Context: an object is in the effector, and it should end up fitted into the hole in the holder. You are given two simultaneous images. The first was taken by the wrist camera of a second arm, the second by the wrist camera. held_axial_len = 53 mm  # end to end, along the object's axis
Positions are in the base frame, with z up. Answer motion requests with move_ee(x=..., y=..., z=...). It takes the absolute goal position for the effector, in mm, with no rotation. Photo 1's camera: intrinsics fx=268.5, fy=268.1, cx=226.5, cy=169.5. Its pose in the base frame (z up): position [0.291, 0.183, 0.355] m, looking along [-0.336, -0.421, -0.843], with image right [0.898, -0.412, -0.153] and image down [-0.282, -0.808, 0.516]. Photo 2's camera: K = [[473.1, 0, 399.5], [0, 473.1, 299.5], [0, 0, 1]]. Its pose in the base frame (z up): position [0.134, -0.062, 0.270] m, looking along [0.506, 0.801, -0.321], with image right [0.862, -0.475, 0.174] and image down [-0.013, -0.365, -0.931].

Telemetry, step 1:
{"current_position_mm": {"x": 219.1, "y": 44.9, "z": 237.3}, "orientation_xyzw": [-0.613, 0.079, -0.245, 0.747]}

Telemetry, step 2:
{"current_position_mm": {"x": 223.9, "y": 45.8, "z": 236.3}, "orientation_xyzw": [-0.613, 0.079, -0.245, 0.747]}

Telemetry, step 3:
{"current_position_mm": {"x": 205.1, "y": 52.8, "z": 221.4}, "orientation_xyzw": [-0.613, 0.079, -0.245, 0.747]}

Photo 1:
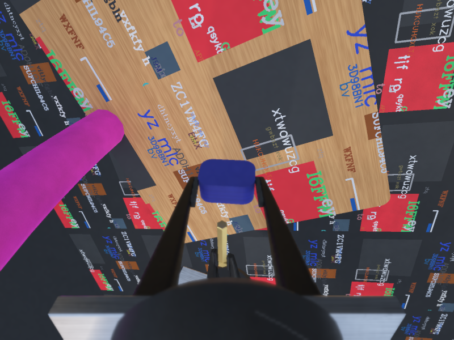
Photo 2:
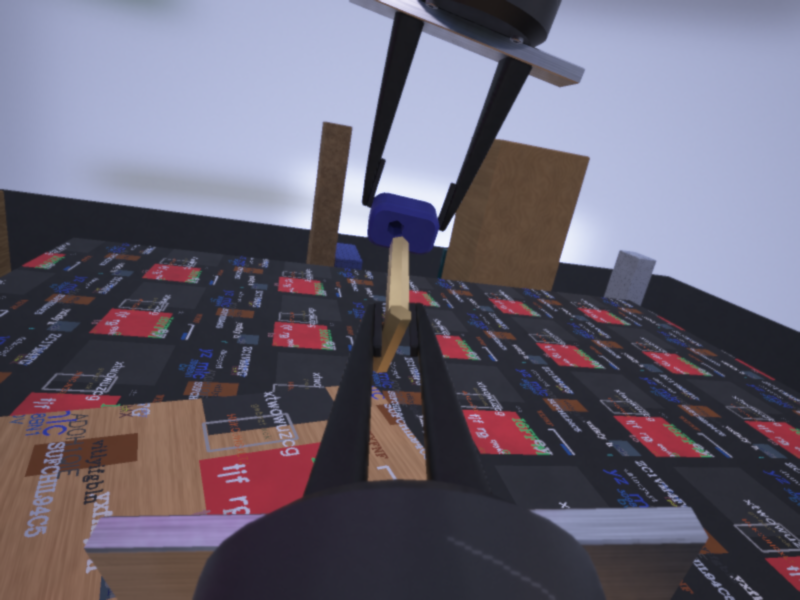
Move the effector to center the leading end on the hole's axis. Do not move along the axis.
move_ee(x=205.2, y=54.0, z=216.7)
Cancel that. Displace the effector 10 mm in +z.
move_ee(x=205.1, y=52.8, z=231.4)
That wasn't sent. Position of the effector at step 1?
{"x": 219.1, "y": 44.9, "z": 237.3}
